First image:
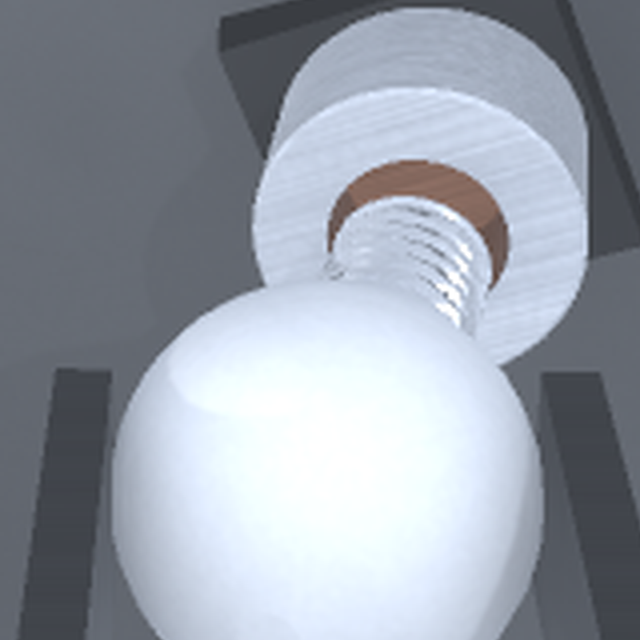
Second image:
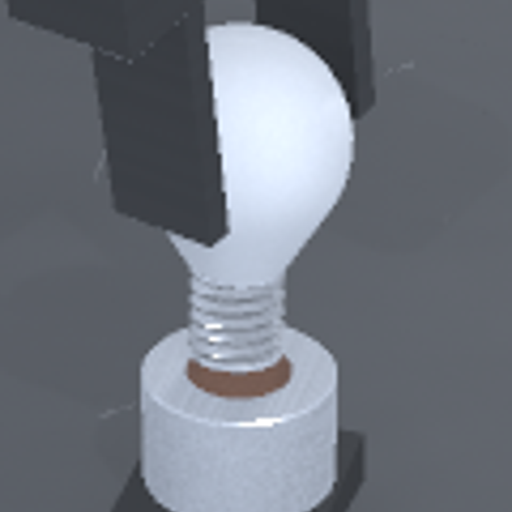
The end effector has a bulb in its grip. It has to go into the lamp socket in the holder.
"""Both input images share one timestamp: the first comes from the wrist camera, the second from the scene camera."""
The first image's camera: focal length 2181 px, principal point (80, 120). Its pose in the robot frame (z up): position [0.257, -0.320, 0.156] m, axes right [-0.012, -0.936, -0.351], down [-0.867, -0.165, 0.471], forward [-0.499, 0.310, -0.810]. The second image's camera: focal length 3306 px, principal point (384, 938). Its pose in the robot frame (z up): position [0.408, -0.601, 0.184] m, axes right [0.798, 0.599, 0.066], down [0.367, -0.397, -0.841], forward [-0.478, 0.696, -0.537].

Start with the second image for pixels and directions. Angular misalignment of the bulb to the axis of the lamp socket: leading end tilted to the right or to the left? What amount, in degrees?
Left, 1 degree

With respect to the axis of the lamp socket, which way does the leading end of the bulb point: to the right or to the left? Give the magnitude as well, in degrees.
Left, 1 degree

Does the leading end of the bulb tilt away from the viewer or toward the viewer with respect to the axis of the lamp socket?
Toward

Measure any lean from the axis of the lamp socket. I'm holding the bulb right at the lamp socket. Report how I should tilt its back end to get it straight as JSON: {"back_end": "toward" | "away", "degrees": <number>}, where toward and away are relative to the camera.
{"back_end": "toward", "degrees": 8}
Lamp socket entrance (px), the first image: (417, 240)
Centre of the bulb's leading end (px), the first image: (414, 261)
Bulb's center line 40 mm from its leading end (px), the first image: (274, 625)
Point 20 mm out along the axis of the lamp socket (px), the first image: (396, 386)
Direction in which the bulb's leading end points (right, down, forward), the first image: [0.33, -0.48, 0.81]
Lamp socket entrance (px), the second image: (239, 369)
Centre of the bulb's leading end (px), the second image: (235, 354)
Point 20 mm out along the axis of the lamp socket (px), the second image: (239, 228)
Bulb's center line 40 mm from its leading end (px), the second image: (242, 40)
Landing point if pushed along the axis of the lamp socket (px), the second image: (235, 367)
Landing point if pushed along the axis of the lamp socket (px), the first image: (416, 249)

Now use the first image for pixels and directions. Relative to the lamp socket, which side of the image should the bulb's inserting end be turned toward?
Left

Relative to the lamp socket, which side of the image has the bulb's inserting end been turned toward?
Right
